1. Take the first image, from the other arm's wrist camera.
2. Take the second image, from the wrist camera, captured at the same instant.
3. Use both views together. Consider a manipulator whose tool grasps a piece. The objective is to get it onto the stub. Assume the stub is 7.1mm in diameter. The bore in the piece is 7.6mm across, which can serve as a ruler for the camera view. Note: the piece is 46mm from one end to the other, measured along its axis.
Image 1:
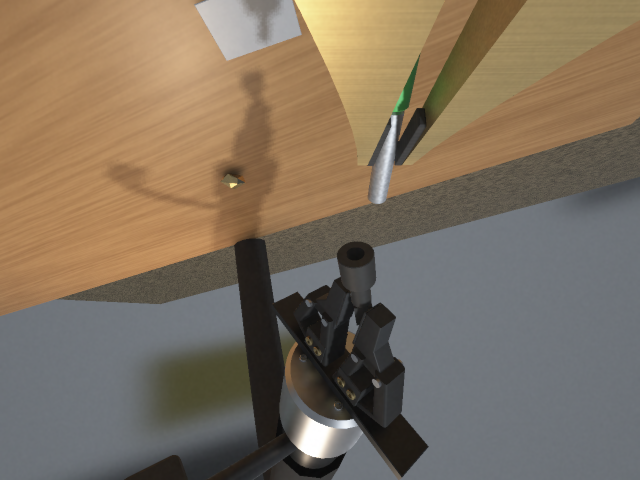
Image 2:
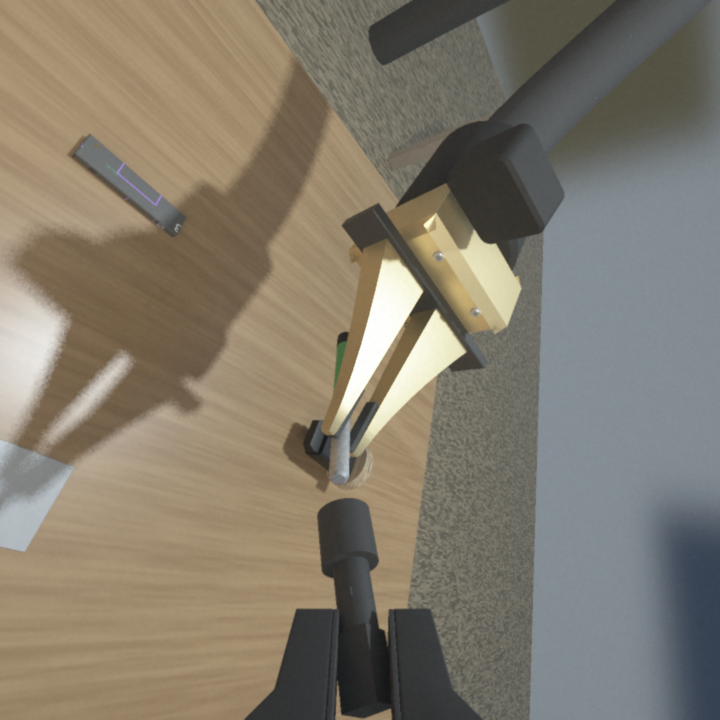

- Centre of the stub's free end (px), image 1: (376, 199)
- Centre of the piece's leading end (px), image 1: (355, 253)
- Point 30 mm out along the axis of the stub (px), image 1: (366, 252)
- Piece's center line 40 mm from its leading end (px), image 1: (362, 309)
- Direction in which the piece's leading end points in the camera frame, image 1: [-0.18, -0.73, -0.66]
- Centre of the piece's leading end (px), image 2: (343, 512)
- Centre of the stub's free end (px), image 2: (338, 479)
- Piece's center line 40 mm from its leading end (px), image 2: (365, 674)
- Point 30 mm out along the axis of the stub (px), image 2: (334, 560)
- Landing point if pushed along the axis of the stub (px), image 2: (345, 458)
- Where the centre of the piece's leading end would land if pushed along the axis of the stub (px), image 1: (360, 214)
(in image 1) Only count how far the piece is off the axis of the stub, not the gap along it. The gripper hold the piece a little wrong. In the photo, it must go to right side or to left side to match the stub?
Right side
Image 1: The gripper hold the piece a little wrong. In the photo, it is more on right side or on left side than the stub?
Left side
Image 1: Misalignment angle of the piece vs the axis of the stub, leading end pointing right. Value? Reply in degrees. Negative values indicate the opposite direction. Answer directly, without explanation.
-11
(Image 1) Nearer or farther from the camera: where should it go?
farther
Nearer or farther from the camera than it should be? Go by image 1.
nearer
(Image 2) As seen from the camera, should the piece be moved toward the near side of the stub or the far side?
far
